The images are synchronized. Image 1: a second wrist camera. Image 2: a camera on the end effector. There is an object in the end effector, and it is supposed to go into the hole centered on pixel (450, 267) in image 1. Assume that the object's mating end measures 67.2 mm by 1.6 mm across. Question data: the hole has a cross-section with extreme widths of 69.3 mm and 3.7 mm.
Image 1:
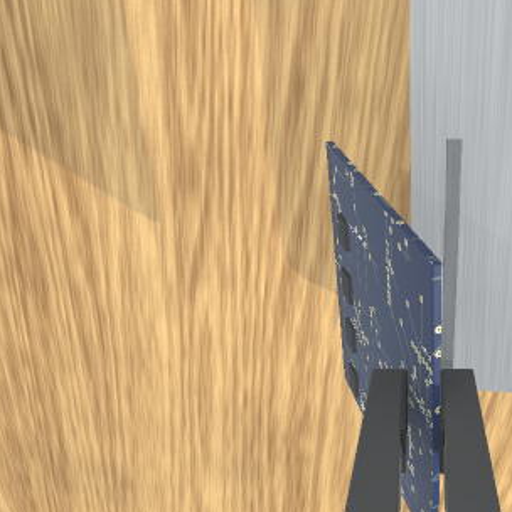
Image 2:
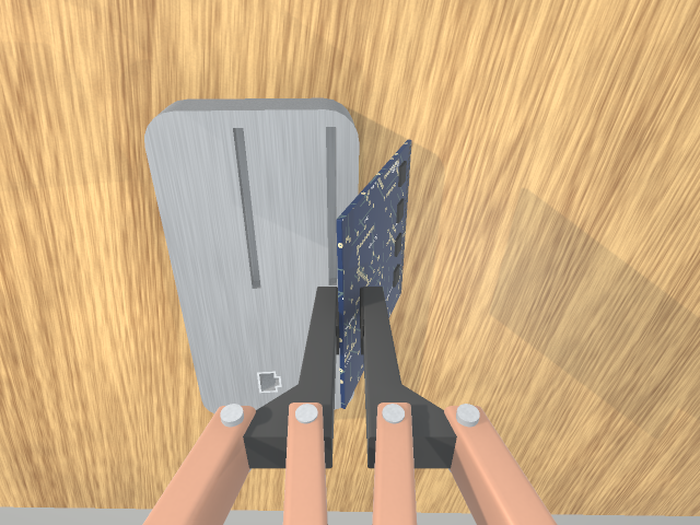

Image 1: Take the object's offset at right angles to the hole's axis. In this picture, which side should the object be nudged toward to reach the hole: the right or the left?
It should be nudged toward the right.

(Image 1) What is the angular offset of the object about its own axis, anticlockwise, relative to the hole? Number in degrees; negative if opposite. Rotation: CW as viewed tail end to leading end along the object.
+0.6

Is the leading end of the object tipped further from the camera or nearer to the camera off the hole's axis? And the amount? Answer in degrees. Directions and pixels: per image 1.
further, 8.1°

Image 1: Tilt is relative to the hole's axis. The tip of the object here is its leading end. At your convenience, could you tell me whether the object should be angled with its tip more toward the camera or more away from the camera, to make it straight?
Toward

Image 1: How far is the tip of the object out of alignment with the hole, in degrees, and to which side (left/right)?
24.7 degrees, left

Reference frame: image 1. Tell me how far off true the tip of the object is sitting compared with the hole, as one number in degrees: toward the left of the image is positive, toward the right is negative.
24.7°
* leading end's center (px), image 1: (338, 270)
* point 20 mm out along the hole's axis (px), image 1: (445, 307)
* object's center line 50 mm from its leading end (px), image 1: (404, 377)
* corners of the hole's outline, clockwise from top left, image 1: (446, 138), (462, 139), (452, 372), (440, 371)
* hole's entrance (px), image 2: (332, 213)
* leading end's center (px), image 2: (404, 223)
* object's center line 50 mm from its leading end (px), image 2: (362, 293)
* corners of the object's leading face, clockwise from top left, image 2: (407, 142), (411, 143), (401, 290), (398, 289)
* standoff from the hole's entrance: 7.5 mm
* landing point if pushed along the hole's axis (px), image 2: (400, 215)
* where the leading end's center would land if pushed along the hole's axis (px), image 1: (344, 257)

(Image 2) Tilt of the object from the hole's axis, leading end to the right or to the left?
right

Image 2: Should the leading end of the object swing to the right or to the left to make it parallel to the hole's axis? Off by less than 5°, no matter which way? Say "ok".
left

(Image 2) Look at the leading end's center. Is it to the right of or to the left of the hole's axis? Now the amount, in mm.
right, 26.7 mm

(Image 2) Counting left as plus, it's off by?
-26.7 mm
